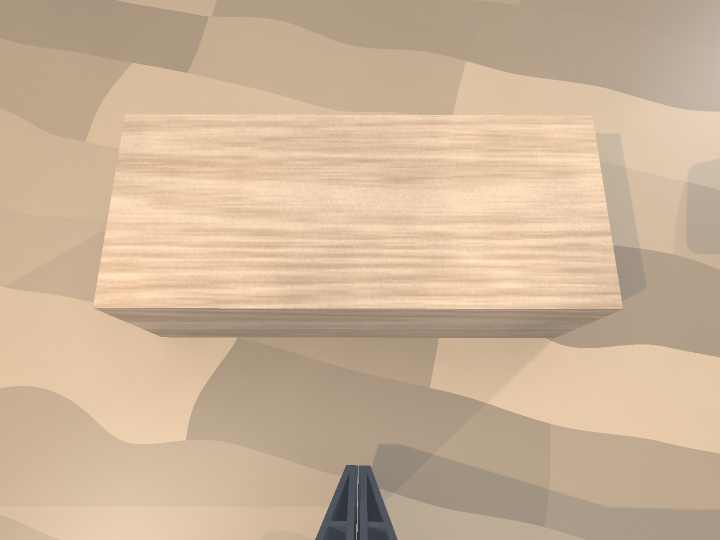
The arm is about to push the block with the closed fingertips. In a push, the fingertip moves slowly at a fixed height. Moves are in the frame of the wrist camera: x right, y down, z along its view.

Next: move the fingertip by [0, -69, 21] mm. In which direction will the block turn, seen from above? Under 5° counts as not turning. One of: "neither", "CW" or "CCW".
neither

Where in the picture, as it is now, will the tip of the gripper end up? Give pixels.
[357, 266]

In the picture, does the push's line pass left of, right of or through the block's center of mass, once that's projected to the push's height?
Through it
